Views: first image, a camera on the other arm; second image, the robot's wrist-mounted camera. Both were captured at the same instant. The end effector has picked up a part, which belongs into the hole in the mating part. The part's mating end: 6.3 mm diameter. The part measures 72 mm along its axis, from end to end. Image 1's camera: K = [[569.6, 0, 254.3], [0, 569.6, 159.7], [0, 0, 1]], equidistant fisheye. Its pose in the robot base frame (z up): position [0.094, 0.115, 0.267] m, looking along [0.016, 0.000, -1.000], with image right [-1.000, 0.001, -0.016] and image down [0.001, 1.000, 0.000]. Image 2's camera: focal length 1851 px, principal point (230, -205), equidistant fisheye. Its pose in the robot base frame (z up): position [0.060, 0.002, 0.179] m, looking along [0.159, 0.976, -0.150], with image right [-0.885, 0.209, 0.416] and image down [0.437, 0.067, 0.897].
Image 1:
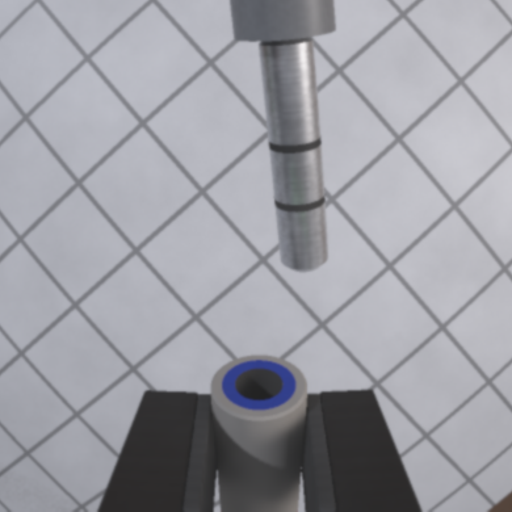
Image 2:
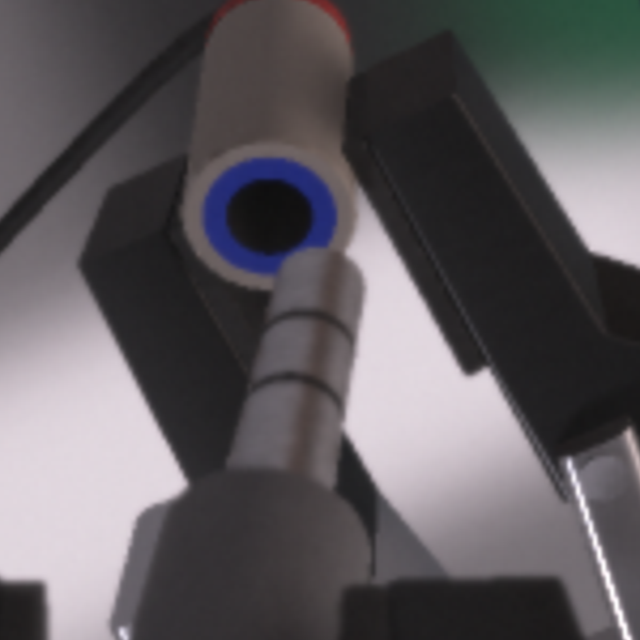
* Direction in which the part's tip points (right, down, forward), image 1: [0.10, 0.94, 0.33]
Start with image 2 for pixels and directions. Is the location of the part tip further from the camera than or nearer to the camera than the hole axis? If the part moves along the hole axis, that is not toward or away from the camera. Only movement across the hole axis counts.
Nearer
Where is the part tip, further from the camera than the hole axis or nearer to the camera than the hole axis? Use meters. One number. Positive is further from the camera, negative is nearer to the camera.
-0.0054
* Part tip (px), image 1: (304, 263)
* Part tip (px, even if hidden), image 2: (321, 279)
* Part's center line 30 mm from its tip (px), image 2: (264, 549)
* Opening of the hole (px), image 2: (269, 216)
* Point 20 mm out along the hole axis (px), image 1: (258, 269)
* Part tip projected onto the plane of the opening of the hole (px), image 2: (321, 158)
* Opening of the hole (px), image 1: (258, 384)
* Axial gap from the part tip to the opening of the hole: 0.0192 m
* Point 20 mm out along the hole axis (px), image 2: (262, 349)
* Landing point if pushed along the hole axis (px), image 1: (299, 371)
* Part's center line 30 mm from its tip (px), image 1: (285, 33)
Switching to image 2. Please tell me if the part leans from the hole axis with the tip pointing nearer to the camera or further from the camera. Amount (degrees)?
Nearer, 1°
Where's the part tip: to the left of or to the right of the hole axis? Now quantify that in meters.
Right, 0.0040 m
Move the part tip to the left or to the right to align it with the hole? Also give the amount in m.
Left, 0.0040 m
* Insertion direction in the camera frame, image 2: [0.04, -0.26, 0.96]
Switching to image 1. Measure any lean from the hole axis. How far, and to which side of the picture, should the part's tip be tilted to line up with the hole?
6° to the left
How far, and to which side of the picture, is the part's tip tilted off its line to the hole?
6° to the right
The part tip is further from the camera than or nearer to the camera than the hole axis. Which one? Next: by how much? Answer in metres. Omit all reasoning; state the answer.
Further, 0.0030 m
